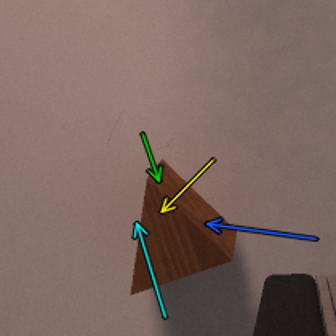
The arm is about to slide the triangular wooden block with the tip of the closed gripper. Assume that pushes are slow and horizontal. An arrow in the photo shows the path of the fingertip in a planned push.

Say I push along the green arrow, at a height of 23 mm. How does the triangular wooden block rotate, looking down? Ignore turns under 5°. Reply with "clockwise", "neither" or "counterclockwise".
neither
